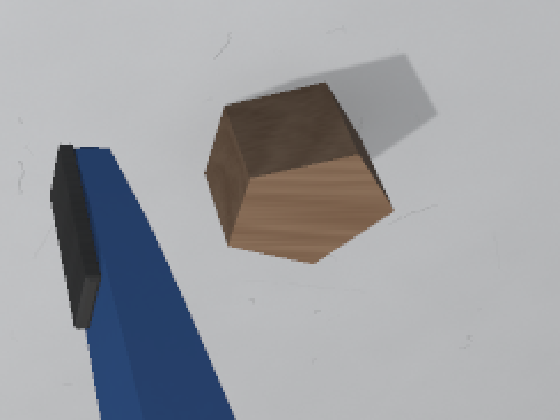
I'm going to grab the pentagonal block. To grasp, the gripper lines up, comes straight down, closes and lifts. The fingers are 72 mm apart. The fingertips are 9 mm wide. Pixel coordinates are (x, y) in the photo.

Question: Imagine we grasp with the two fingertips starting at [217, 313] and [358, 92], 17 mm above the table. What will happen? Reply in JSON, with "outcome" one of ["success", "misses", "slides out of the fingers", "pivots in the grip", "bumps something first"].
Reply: {"outcome": "success"}
